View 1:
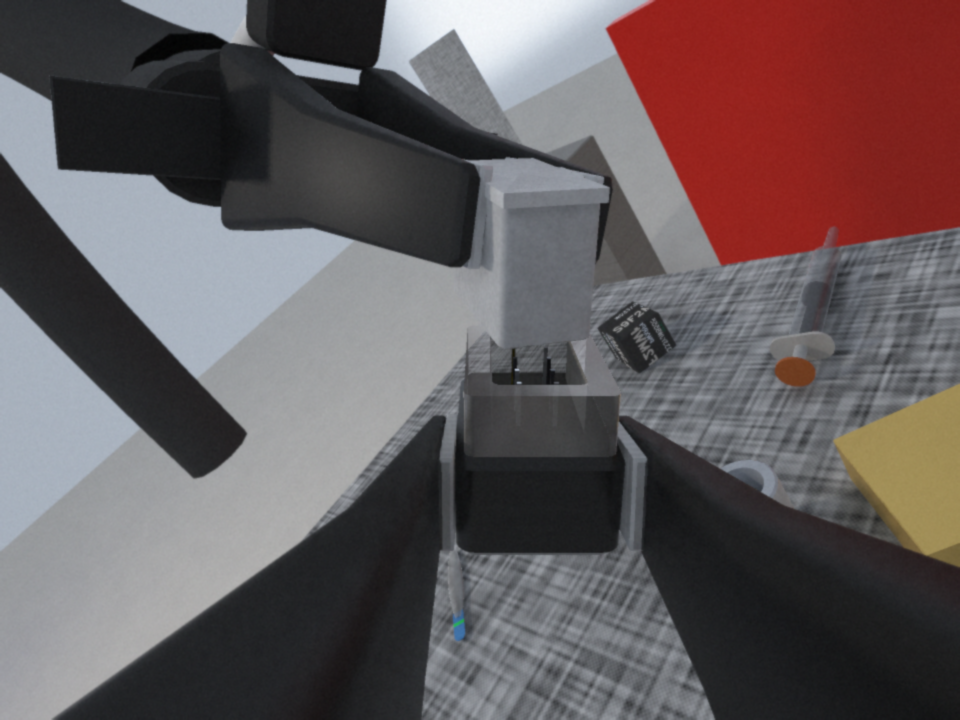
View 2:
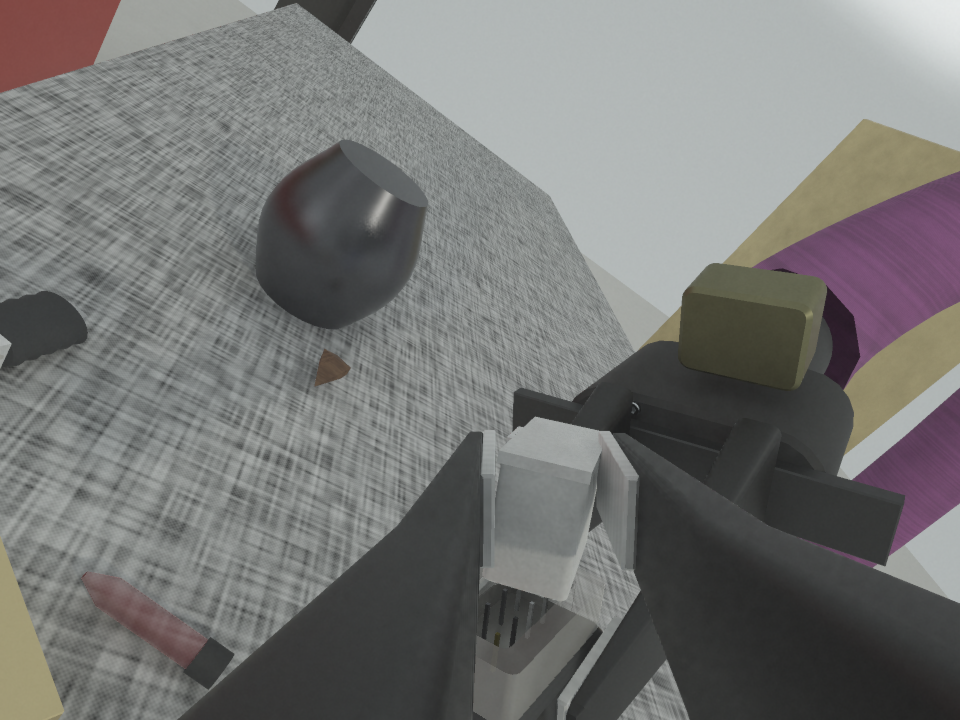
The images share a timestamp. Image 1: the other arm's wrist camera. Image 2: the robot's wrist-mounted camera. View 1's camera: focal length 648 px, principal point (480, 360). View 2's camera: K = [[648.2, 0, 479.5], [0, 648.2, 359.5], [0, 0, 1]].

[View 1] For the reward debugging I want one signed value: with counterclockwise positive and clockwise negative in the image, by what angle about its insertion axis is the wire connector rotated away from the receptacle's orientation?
17°
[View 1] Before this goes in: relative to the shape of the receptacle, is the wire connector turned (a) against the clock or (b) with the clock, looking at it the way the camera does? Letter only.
a
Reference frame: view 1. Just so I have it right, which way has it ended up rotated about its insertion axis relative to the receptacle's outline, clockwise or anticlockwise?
Anticlockwise
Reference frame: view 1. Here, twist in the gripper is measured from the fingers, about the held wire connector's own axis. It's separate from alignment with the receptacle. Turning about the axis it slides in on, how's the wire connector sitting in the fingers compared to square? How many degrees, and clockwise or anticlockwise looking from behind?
15 degrees clockwise
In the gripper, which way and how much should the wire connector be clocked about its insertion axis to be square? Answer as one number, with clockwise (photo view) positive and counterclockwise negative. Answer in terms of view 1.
-15°
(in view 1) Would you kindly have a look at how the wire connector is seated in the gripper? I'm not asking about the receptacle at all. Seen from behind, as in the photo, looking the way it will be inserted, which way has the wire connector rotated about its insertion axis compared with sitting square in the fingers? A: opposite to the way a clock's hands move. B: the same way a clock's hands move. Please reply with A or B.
B
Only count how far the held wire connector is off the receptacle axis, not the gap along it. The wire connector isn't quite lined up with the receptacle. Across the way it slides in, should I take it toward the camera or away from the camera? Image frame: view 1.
away
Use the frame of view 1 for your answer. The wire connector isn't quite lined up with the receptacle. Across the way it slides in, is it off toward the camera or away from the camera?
toward
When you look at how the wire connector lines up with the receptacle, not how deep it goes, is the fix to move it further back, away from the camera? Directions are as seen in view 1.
Yes
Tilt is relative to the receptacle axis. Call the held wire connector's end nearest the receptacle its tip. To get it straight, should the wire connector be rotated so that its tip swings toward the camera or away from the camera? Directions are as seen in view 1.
Toward the camera
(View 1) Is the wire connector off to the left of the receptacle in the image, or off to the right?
It's off to the left.
